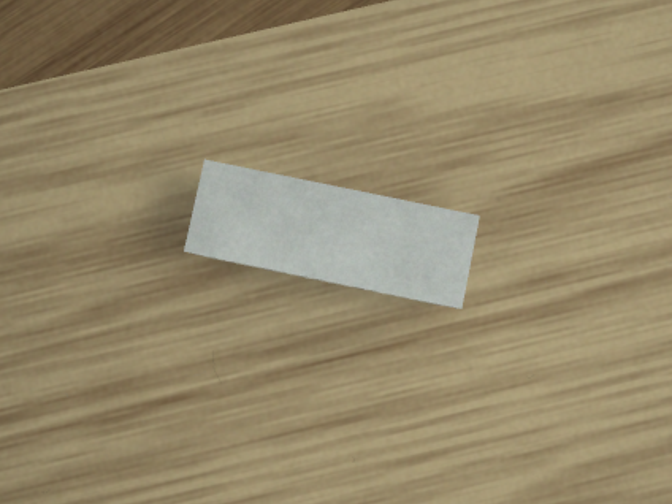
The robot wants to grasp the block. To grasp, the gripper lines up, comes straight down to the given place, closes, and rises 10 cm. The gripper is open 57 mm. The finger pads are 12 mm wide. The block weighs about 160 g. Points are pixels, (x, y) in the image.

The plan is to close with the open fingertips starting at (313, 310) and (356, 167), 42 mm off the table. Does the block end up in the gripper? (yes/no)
yes
